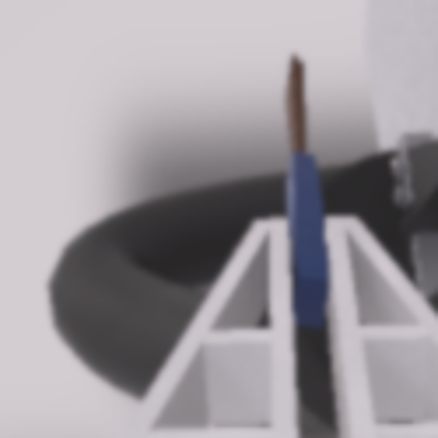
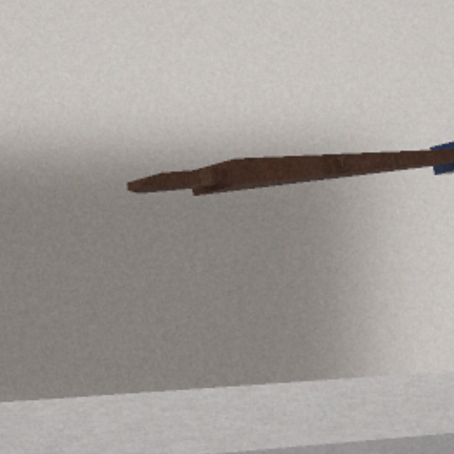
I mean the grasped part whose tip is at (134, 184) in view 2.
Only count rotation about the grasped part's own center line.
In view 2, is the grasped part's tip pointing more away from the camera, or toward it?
toward
